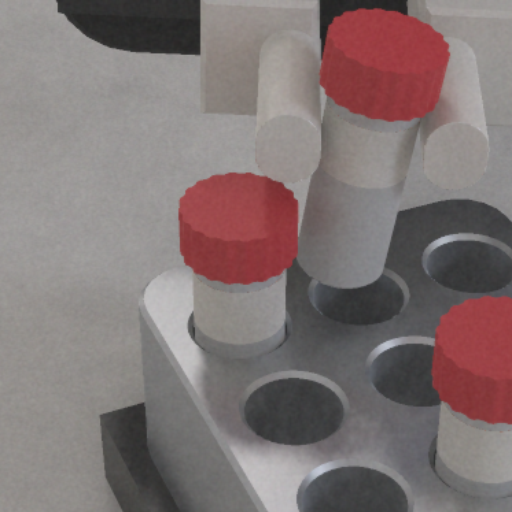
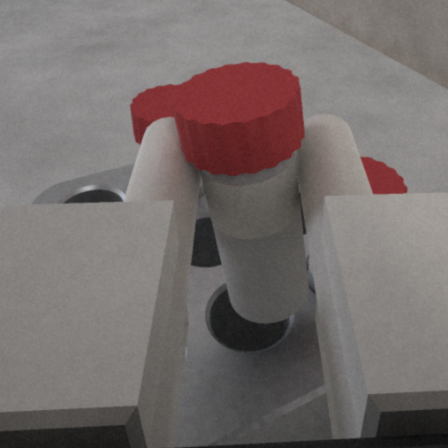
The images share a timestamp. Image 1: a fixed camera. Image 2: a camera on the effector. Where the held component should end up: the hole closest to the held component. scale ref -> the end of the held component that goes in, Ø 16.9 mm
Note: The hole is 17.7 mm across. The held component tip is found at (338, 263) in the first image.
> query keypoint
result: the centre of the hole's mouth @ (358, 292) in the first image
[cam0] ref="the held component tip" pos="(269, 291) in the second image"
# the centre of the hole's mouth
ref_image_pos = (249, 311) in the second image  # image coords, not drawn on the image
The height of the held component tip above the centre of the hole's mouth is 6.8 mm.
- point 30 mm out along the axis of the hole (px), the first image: (365, 162)
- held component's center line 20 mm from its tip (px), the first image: (358, 177)
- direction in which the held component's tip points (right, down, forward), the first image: [-0.18, 0.73, 0.65]
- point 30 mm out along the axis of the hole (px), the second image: (251, 207)
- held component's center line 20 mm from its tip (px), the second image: (257, 221)
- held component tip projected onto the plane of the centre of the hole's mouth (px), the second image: (268, 312)
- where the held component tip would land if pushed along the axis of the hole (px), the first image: (337, 291)
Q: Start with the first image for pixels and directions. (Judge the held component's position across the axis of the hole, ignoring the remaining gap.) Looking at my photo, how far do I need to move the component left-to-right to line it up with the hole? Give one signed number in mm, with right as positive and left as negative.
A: +4.1 mm
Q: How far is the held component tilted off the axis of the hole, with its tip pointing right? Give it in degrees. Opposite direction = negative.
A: -8
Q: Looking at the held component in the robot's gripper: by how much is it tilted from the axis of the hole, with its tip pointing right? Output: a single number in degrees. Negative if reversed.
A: -8
